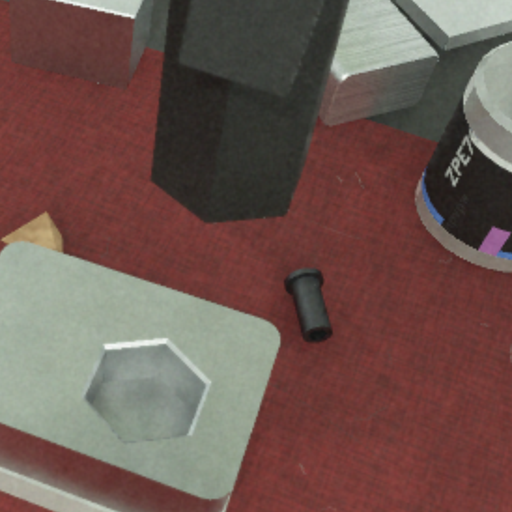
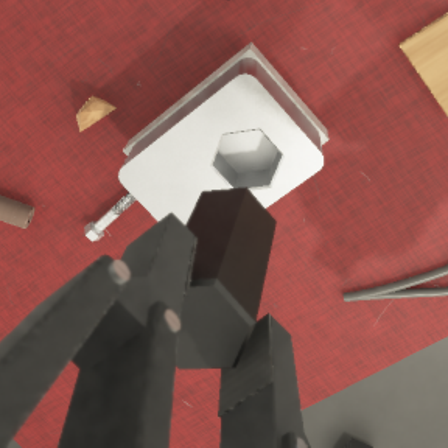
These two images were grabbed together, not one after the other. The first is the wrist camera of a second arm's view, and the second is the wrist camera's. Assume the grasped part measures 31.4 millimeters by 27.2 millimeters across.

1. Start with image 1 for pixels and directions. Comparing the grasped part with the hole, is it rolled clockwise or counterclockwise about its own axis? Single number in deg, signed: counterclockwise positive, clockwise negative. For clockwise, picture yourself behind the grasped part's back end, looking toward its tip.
+0.1

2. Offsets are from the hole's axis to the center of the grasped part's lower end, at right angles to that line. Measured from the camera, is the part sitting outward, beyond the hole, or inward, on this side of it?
Outward

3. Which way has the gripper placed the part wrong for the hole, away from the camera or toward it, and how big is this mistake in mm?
Away from the camera, 8 mm.

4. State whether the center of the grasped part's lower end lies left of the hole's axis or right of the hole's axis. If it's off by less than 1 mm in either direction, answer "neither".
right

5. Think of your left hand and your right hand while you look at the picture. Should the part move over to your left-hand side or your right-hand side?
It should move over to the left-hand side.

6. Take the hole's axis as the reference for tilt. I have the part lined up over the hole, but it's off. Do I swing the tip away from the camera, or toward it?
Away from the camera.
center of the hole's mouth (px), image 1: (146,389)
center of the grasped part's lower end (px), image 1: (226,178)
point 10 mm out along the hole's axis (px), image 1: (150,368)
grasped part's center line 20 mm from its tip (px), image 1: (243,92)
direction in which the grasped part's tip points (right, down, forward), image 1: [0.00, 0.63, 0.78]
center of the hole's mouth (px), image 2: (246,161)
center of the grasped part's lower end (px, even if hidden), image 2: (232,223)
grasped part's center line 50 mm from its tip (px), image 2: (199,318)
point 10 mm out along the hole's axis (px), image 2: (245,171)
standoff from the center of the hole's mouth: 71 mm
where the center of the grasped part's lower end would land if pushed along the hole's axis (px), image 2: (243,139)
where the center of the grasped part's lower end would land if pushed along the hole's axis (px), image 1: (178,369)

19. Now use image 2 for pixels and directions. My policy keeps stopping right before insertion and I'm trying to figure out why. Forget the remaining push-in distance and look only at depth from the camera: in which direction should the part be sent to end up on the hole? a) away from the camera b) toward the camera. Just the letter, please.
a

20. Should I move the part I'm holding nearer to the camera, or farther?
I should move it farther.
